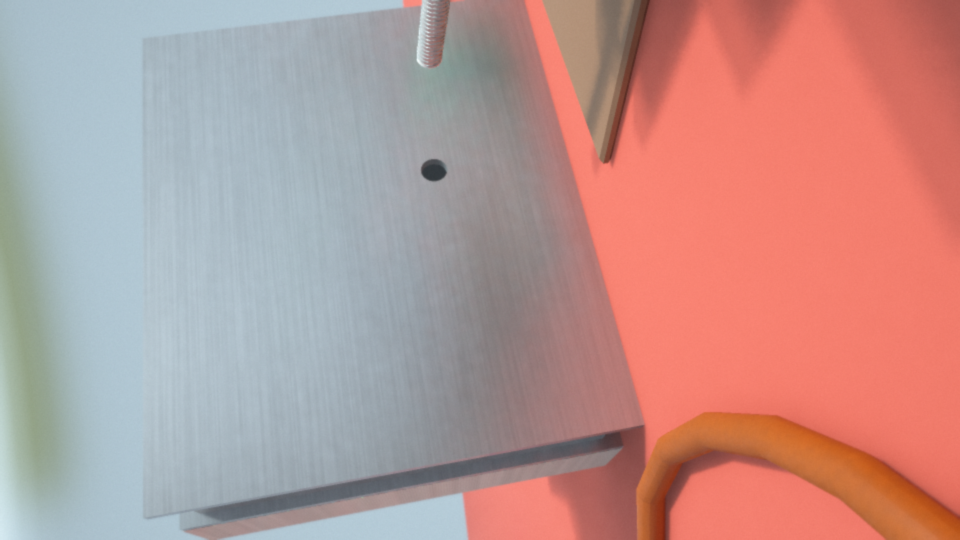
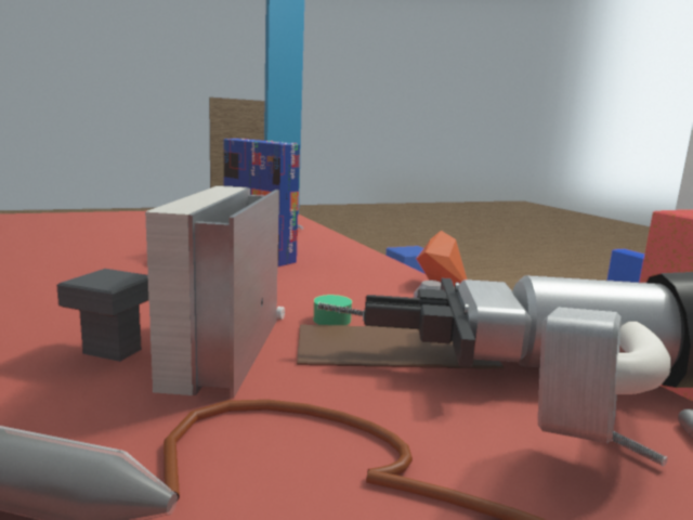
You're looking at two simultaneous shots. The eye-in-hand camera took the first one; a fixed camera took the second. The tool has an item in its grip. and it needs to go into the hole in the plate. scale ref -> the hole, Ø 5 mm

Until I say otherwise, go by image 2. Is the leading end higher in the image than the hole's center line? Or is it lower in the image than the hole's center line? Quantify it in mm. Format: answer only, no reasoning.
higher, 0.3 mm
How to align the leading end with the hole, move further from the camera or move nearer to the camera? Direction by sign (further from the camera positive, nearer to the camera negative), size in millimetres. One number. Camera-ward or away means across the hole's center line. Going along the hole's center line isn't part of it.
-1.4
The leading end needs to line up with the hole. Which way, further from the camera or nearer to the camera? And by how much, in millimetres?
nearer, 1.4 mm
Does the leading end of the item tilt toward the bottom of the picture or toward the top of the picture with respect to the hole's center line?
up
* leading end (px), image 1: (429, 58)
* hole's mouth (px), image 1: (434, 170)
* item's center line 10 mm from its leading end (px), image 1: (434, 12)
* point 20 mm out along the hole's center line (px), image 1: (431, 103)
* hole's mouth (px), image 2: (262, 302)
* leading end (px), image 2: (318, 305)
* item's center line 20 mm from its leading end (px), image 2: (356, 312)
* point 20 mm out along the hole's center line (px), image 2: (300, 304)
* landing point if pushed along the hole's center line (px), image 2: (262, 301)
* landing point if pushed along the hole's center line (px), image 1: (433, 163)
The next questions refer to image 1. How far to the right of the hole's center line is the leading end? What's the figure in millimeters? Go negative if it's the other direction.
0.0
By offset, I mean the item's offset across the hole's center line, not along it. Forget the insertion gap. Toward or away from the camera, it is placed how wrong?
Too far away from the camera
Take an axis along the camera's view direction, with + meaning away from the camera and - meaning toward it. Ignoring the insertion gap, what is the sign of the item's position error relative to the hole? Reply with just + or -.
+
